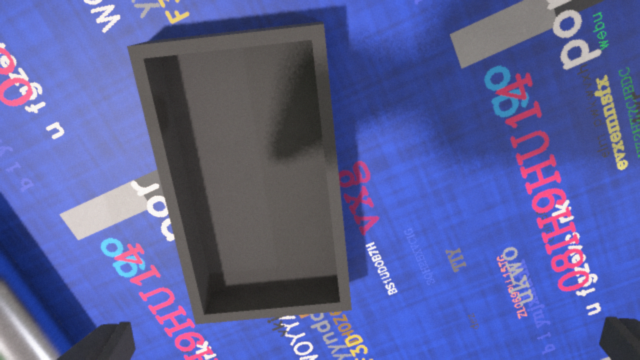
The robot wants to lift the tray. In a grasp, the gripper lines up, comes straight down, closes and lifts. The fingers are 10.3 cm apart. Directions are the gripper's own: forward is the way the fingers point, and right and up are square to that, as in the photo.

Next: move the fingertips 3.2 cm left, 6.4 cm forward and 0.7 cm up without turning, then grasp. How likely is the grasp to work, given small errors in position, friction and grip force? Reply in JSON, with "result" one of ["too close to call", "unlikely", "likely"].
{"result": "too close to call"}

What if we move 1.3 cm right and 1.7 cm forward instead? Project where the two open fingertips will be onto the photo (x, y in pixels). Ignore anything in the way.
(211, 289) and (615, 284)

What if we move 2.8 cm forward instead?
(170, 267) and (544, 263)

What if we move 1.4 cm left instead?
(70, 335) and (537, 330)

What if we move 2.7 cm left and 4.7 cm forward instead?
(101, 235) and (430, 232)

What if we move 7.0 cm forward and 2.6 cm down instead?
(212, 268) and (483, 265)
